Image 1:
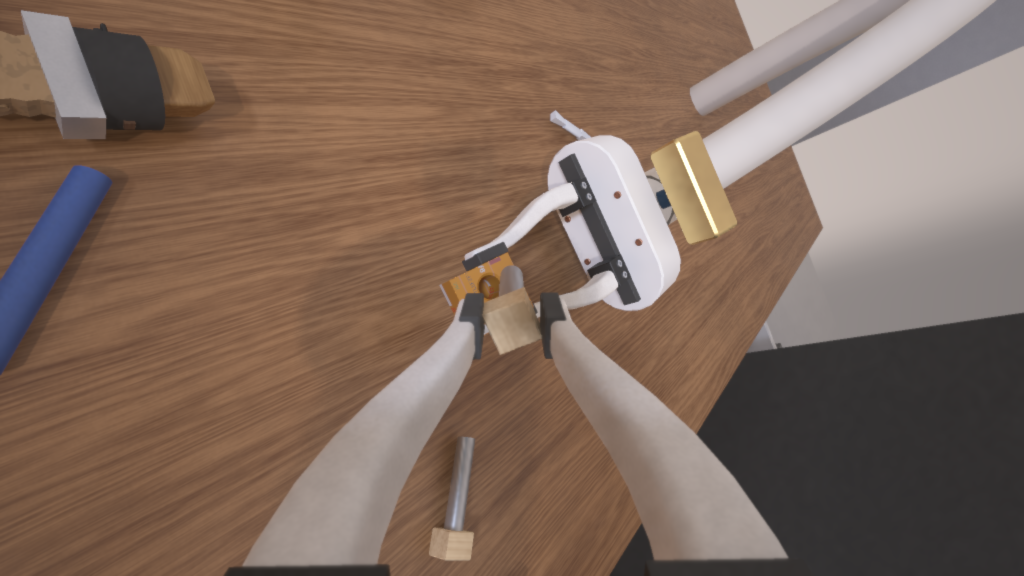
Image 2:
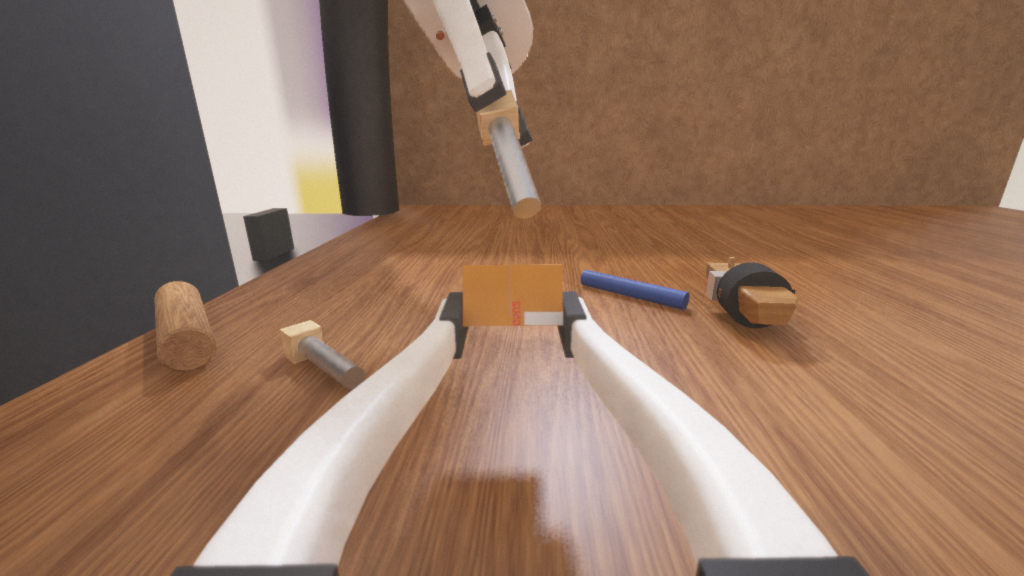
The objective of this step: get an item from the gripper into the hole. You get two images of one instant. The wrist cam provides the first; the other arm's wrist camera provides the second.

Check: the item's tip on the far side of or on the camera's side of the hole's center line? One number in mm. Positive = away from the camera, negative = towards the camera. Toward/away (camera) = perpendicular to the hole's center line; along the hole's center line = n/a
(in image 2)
-3
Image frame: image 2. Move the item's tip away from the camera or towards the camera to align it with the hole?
Away
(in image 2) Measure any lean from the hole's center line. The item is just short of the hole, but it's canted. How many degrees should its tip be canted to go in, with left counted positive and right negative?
+13°
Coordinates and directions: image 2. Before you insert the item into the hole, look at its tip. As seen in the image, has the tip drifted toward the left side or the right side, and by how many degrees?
The right side, 13 degrees
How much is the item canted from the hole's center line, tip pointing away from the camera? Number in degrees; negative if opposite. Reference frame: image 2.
-31
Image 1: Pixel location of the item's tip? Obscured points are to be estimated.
[511, 276]
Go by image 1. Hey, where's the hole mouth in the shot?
[490, 286]
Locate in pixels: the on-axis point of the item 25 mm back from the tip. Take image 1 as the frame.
[511, 295]
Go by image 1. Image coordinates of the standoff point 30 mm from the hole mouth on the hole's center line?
[517, 278]
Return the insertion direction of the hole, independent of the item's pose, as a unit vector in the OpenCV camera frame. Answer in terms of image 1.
[-0.40, 0.11, 0.91]
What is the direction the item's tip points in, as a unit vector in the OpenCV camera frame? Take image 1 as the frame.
[-0.01, -0.32, 0.95]
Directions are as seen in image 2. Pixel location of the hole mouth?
[523, 268]
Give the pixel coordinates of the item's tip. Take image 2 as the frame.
[527, 208]
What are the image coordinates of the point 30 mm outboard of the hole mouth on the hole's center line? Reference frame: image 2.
[522, 179]
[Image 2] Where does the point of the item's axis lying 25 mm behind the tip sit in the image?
[510, 158]
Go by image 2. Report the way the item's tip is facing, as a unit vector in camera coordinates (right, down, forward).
[0.22, 0.81, -0.54]
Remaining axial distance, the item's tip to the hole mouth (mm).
20 mm
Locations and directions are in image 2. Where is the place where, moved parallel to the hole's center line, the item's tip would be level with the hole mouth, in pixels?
[527, 268]
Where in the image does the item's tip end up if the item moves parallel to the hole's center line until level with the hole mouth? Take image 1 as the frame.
[494, 281]
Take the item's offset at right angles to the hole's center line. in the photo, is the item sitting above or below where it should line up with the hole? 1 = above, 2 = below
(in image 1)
1
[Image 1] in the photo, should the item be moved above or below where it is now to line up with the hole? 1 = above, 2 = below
2
